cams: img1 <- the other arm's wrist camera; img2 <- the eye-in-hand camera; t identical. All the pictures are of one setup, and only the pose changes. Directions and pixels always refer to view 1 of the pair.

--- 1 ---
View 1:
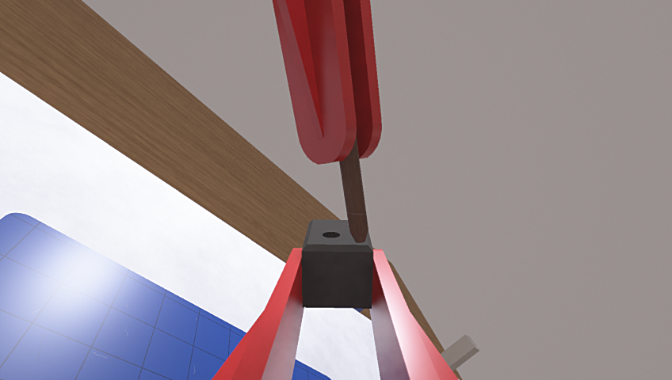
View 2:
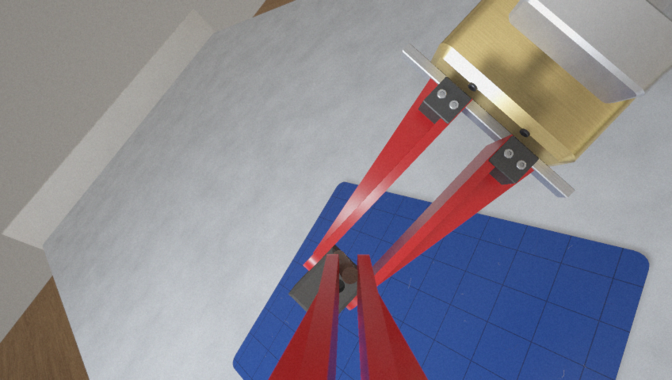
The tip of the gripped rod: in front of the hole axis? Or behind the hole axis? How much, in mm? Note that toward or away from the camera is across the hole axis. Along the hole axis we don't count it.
in front, 11 mm

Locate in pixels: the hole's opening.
[331, 234]

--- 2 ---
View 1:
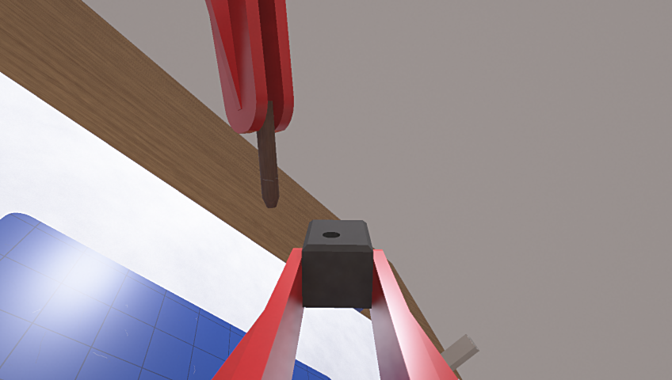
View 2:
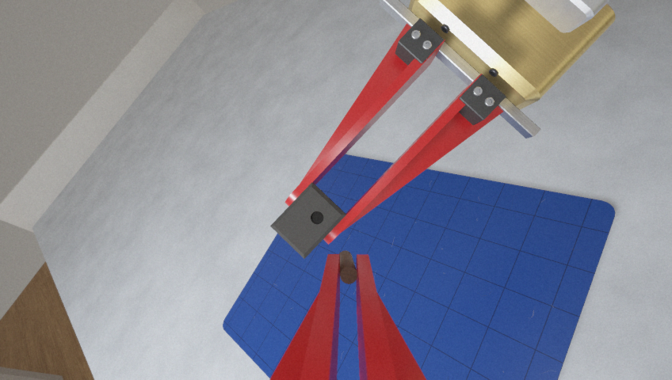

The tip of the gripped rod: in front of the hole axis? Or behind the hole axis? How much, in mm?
behind, 6 mm

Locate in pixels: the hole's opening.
[331, 234]
